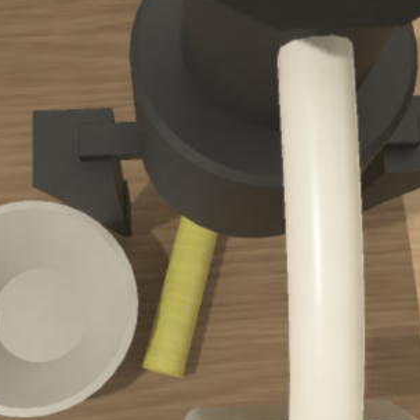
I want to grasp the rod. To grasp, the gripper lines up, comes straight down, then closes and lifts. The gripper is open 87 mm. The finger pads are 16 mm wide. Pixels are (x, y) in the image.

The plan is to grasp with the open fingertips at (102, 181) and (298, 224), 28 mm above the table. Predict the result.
The fingers miss it, and close on air.
